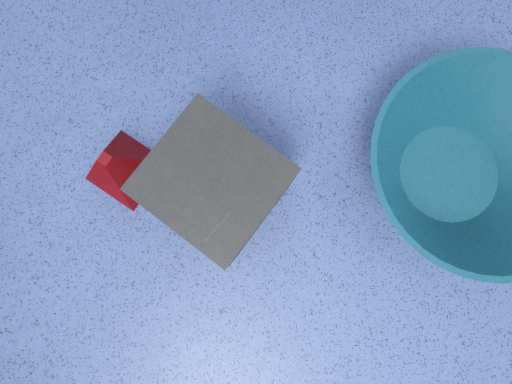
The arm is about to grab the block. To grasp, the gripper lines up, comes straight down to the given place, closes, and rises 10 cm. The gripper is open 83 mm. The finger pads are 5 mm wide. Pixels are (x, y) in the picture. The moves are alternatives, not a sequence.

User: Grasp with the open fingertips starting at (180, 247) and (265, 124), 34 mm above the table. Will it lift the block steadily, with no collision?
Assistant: Yes

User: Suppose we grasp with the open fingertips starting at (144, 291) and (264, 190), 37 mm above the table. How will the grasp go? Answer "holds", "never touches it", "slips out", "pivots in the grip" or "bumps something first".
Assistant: bumps something first

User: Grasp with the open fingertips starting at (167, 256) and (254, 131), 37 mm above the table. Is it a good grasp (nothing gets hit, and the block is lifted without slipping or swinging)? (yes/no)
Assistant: yes

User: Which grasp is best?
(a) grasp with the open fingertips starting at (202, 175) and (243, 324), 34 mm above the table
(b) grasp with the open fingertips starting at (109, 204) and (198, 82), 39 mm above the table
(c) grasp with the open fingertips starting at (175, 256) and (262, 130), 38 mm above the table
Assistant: (c)

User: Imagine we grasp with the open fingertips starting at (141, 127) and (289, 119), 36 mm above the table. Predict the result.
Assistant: It slips out as the fingers close.

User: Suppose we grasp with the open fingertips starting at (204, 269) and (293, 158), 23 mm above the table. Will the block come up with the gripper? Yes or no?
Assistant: Yes

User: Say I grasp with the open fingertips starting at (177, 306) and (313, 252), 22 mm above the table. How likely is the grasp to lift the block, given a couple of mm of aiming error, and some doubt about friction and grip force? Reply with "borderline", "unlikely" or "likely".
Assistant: unlikely

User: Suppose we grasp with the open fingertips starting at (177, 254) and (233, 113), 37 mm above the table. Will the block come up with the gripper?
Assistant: Yes.

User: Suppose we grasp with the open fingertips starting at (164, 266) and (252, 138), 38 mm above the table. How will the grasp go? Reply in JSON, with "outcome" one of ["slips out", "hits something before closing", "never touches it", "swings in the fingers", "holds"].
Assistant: {"outcome": "holds"}
